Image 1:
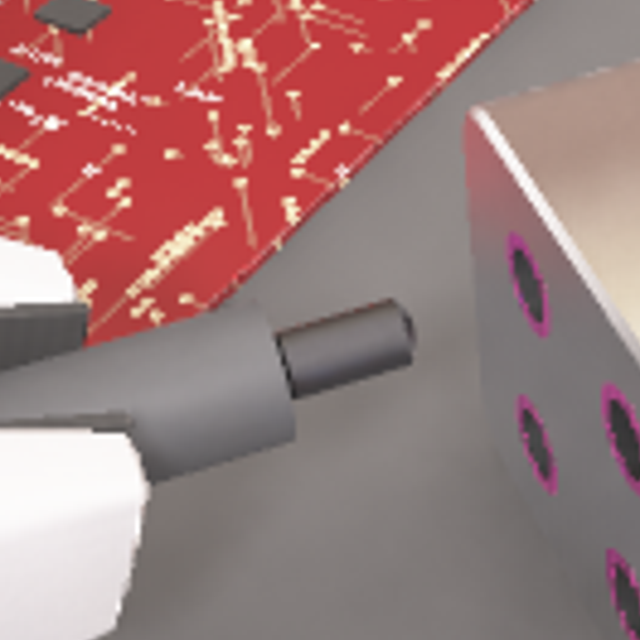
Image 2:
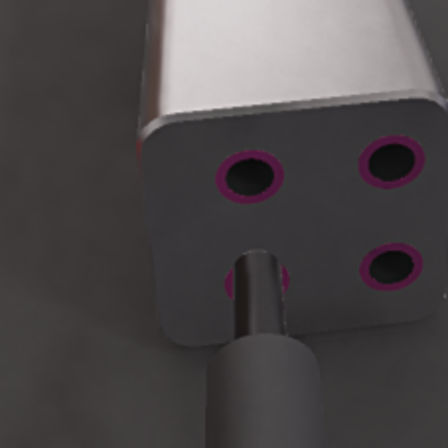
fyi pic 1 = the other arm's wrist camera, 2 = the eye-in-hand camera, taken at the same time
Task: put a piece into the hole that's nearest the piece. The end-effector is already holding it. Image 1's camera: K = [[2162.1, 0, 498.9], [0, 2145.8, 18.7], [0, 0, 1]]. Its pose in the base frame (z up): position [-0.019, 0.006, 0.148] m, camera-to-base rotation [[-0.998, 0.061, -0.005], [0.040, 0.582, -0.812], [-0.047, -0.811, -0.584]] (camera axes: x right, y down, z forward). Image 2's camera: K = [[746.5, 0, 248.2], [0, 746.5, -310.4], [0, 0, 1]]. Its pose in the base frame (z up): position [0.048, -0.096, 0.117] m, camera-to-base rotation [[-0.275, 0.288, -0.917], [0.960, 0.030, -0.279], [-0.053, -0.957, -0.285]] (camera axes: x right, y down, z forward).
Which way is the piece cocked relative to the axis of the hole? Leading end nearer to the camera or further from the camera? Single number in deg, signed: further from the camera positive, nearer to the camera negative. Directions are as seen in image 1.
-1
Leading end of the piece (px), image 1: (409, 329)
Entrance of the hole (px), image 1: (528, 285)
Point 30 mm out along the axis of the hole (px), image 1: (161, 400)
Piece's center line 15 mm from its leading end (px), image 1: (223, 384)
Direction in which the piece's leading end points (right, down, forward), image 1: [0.93, -0.25, 0.26]
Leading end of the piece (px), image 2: (256, 261)
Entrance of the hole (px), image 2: (249, 177)
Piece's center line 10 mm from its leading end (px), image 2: (261, 362)
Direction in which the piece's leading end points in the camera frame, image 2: [-0.04, -0.29, 0.96]
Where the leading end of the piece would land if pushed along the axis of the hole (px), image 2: (250, 181)
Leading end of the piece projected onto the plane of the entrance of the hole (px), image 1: (528, 291)
